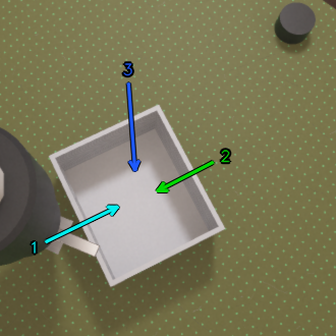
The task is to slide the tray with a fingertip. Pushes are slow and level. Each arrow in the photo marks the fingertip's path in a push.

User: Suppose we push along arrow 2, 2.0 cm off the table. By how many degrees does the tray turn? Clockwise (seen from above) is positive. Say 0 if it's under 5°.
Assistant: 0
